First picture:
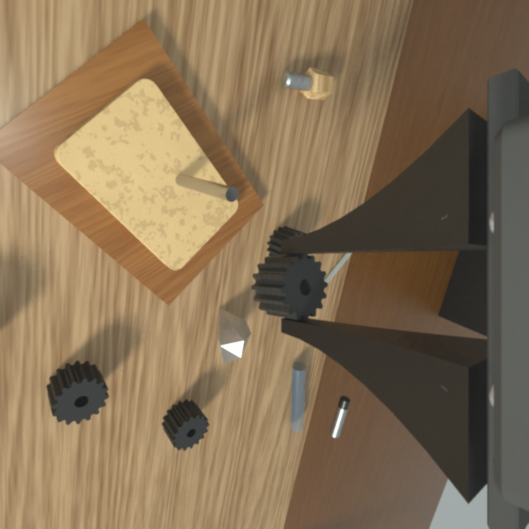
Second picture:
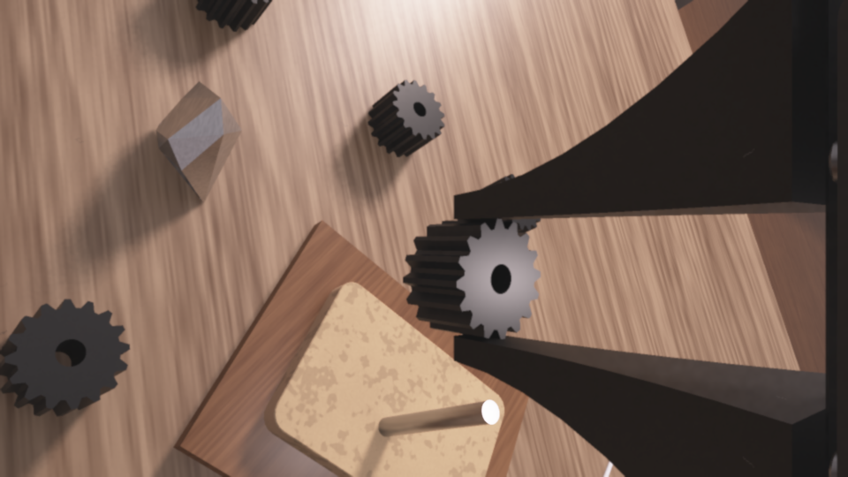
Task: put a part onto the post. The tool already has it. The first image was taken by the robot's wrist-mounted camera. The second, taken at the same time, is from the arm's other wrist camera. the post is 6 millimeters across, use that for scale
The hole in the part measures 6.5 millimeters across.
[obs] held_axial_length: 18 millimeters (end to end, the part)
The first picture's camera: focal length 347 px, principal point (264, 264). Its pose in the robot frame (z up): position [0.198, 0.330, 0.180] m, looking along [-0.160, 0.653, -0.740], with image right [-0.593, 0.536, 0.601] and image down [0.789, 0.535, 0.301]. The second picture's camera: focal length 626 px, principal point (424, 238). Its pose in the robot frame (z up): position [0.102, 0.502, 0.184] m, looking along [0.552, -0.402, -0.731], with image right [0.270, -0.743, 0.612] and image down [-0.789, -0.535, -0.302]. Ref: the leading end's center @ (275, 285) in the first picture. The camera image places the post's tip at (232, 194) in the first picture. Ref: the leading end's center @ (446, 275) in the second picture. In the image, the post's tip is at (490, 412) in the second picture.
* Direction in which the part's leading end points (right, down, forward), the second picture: [-0.64, 0.00, 0.77]
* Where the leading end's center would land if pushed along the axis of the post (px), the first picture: (254, 273)
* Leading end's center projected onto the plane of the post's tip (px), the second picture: (408, 290)
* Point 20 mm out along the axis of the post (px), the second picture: (548, 403)
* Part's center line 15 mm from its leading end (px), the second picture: (491, 278)
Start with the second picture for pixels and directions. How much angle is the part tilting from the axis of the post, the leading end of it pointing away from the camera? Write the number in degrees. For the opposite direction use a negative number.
2
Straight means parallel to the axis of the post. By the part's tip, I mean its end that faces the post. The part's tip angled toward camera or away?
away
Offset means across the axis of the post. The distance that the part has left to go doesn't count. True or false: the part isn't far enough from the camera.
True
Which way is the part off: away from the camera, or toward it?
toward
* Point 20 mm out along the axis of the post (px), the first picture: (261, 203)
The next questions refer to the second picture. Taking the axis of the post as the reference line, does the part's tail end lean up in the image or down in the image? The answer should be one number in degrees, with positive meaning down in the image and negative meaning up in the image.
17
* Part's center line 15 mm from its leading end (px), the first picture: (300, 286)
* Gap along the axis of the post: 14.9 mm
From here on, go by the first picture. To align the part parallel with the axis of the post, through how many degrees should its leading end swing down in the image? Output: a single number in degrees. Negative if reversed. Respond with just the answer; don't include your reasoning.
-17
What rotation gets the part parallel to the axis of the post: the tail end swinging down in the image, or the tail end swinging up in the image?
Down
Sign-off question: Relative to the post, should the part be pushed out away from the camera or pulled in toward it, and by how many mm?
In toward the camera, 27.9 mm
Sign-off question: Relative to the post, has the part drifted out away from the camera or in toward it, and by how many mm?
Out away from the camera, 27.9 mm
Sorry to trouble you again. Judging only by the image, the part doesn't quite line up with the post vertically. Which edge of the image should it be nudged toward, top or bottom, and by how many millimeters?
Top, 27.0 mm
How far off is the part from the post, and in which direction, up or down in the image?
27.0 mm down
